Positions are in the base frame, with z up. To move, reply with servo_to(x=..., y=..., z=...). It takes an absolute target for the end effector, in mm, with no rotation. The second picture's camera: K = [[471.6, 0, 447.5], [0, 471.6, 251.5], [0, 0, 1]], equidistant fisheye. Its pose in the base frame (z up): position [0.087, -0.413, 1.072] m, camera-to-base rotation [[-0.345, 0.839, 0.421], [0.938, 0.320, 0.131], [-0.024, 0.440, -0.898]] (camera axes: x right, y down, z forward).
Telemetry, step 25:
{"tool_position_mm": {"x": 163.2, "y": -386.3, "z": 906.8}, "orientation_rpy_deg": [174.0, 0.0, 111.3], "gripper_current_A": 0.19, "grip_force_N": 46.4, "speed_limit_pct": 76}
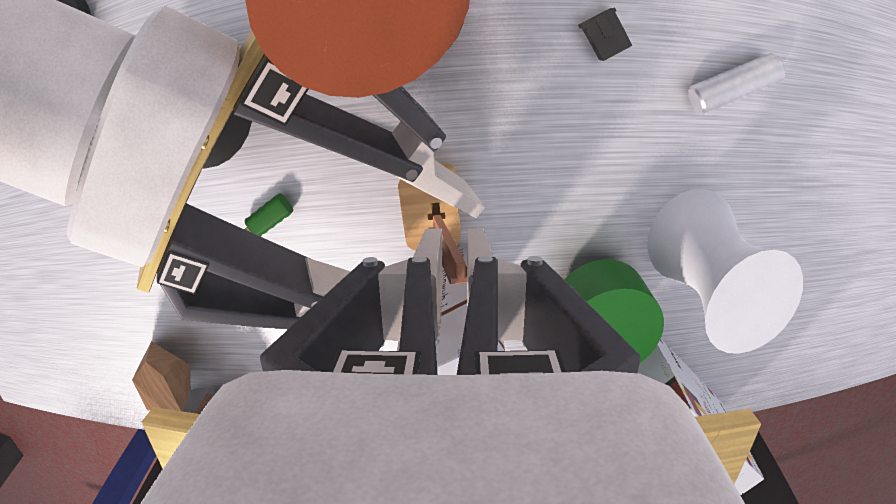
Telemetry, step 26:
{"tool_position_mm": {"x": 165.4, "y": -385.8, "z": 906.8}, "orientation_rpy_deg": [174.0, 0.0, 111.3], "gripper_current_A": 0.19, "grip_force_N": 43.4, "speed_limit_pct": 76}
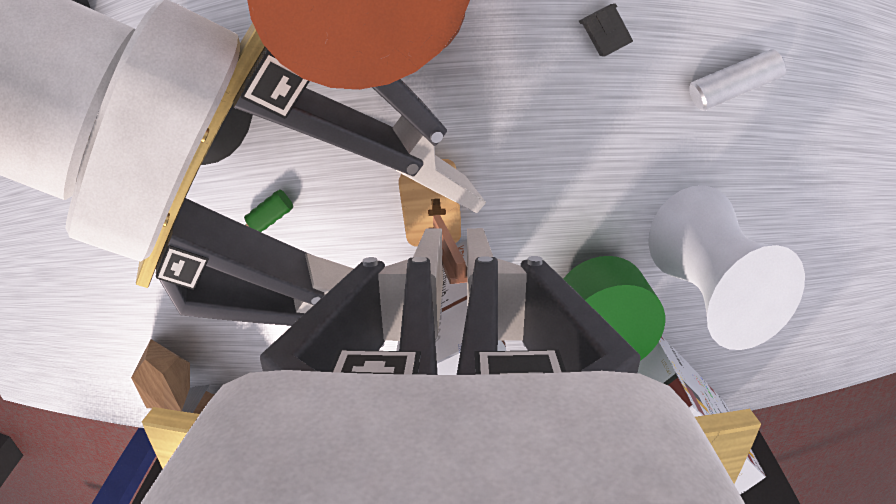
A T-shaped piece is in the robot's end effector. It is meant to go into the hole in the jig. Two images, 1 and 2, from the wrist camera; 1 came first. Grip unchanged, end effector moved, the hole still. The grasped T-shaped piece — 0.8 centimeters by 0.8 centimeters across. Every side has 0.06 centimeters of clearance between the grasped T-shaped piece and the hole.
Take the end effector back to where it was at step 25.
servo_to(x=163.2, y=-386.3, z=906.8)
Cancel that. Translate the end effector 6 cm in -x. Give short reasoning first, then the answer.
Now at {"x": 165.4, "y": -385.8, "z": 906.8}
Move by {"x": -60.0, "y": 0.0, "z": 0.0}
x: 165.4 - 60.0 = 105.4
y: -385.8 + 0.0 = -385.8
z: 906.8 + 0.0 = 906.8
So: servo_to(x=105.4, y=-385.8, z=906.8)
